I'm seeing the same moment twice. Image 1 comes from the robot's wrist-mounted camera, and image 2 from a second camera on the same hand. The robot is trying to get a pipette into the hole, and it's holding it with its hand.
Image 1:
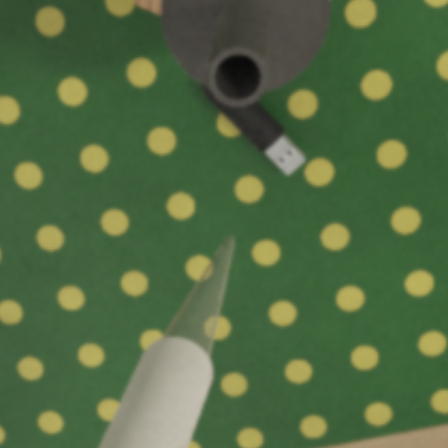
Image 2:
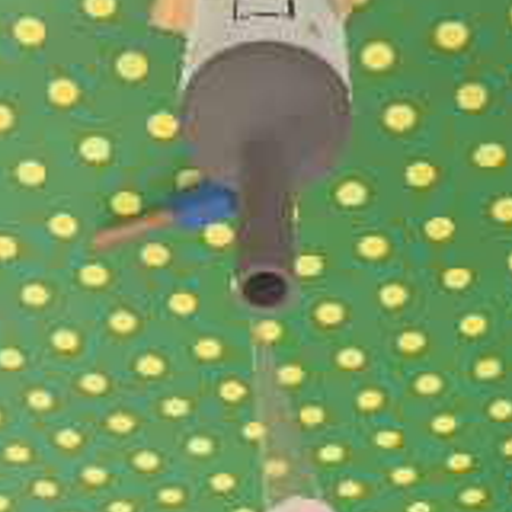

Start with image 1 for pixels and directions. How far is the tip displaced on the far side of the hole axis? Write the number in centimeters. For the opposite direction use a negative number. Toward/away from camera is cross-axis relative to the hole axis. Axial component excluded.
2.14
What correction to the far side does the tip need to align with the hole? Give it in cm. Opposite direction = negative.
-2.14
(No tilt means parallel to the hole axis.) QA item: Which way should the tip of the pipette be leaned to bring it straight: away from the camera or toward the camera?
The tip should be leaned 3° away from the camera.
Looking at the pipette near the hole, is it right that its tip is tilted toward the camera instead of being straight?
Yes
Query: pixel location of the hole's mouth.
[237, 77]
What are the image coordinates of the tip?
[230, 240]
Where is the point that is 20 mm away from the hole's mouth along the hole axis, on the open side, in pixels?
[234, 104]
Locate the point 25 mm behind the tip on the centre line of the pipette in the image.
[204, 302]
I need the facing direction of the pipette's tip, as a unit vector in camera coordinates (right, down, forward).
[0.26, -0.47, 0.85]
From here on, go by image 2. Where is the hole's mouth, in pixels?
[265, 289]
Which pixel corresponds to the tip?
[254, 322]
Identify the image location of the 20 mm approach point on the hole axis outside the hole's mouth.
[266, 356]
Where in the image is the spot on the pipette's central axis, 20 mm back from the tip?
[271, 399]
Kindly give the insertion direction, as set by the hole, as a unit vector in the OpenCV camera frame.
[-0.05, -0.77, 0.64]
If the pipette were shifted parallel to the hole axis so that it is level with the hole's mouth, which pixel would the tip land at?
[255, 204]
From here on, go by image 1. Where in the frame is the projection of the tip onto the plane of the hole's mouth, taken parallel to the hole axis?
[235, 178]
